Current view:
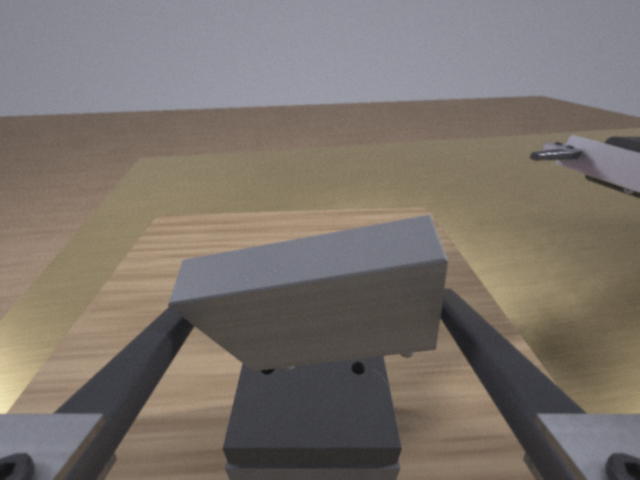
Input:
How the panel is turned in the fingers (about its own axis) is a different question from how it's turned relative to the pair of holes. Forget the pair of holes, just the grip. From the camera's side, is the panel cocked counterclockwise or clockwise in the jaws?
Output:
counterclockwise
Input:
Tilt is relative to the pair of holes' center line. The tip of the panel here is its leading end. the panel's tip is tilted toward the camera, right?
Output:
no
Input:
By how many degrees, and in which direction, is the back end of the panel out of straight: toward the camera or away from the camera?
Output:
16°, toward the camera
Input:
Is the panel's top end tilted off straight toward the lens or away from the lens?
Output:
Toward the lens, 16 degrees.
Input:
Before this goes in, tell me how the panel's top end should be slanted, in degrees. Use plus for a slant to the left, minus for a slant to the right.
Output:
-13°
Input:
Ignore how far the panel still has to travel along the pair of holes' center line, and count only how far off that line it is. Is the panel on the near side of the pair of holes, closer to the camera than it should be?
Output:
Yes
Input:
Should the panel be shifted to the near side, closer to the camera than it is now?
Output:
No
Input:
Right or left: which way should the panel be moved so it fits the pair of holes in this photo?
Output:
left
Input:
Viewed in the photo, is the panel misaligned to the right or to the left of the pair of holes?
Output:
Right
